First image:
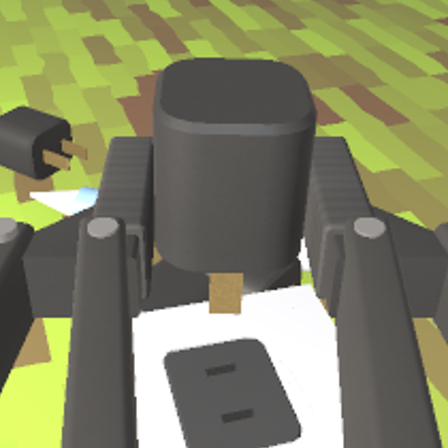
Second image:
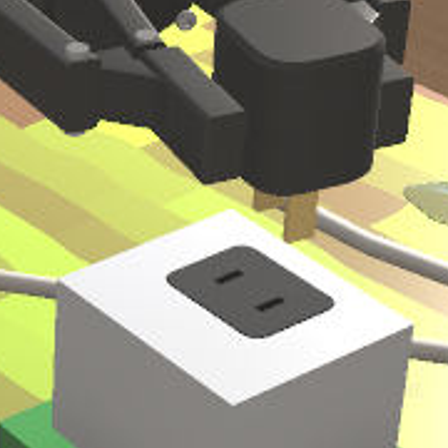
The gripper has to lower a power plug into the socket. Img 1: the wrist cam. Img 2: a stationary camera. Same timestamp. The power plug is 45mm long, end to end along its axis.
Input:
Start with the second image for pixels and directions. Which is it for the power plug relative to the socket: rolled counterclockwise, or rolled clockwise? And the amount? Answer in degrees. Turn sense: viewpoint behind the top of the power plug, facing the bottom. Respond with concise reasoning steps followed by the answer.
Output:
Across its bottom, its midline runs from (268, 227) to (296, 220)
Matched to the socket, that would run from (271, 229) to (294, 219)
So it's rolled about 14° clockwise
So: clockwise, 14 degrees
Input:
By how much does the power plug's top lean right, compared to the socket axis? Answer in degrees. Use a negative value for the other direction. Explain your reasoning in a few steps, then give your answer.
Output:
Bottom at (282, 224)
30 mm back along its center line: (294, 94)
If it were straight, that would be at (295, 93)
The difference has a component of 1.8 px left
At about 5.26 px/mm, that's 1.8 / 5.26 = 0.3 mm
Its top leans asin(0.3 / 30) = 1° that way, so its bottom points right
So: -1
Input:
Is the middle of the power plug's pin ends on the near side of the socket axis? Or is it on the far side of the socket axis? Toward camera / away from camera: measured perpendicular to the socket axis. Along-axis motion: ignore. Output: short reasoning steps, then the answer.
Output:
The second image: bottom at (282, 224), socket at (249, 290)
The first image: bottom at (223, 291), socket at (229, 392)
Let g be the gap along the axis, d the offset away from the second image's camera, and s the offset to the right in the second image
s ≈ 5.5 mm
In the second image it looks 14.0 mm out along the axis: 0.84 g + 0.55 d = 14.0
In the first image it looks 19.8 mm out along the axis: 0.65 g - 0.68 d + 0.35 s = 19.8
Solving: g = 20.8 mm, d = -6.4 mm
So: near side
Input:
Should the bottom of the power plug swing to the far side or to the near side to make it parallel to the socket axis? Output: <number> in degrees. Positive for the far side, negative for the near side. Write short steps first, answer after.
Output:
Bottom at (282, 224)
30 mm back along its center line: (294, 94)
If it were straight, that would be at (295, 93)
The difference has a component of 1.3 px to the near side
At about 2.46 px/mm, that's 1.3 / 2.46 = 0.5 mm
Its top leans asin(0.5 / 30) = 1° that way, so its bottom points to the far side
So: -1
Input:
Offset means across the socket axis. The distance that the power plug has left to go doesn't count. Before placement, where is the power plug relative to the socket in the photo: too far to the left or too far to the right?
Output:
It's too far to the right.
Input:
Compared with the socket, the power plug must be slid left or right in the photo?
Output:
Left
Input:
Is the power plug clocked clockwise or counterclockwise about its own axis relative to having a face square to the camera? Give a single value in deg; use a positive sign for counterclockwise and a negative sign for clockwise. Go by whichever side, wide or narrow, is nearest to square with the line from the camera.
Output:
31
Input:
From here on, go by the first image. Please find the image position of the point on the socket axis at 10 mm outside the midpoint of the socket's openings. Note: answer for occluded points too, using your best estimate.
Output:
(230, 358)
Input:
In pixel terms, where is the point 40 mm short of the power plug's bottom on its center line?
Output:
(232, 116)
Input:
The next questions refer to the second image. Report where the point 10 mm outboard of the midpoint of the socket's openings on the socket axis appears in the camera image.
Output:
(253, 250)
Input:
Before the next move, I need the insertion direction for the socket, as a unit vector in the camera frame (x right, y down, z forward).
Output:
[0.04, 0.83, 0.56]
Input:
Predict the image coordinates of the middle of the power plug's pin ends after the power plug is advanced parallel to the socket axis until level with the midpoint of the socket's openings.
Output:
(274, 309)
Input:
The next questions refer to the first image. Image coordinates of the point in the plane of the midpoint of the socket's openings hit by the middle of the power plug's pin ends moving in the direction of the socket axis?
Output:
(221, 362)
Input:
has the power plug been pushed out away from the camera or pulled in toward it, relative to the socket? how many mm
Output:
pushed out away from the camera, 8.2 mm
